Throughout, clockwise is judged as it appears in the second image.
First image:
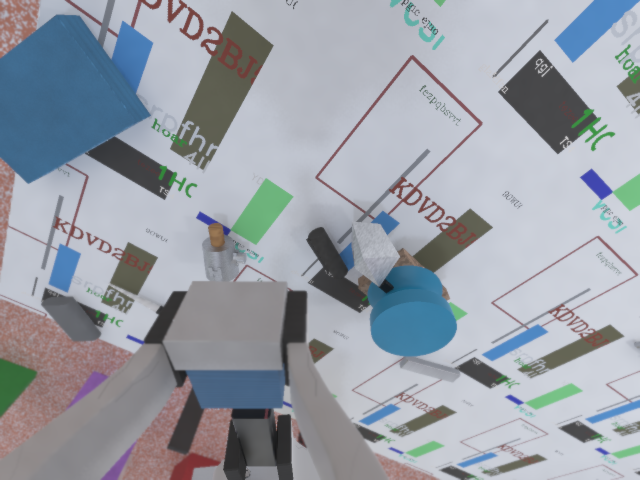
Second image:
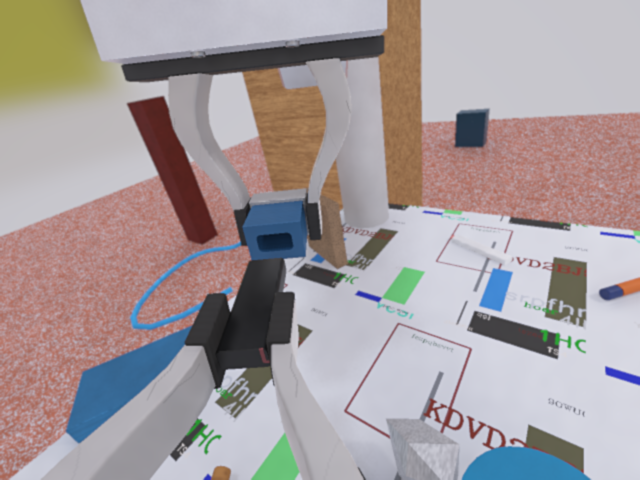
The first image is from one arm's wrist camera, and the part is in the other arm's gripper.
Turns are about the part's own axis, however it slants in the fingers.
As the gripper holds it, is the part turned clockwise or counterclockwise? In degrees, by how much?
counterclockwise, 5°
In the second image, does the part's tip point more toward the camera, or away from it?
away
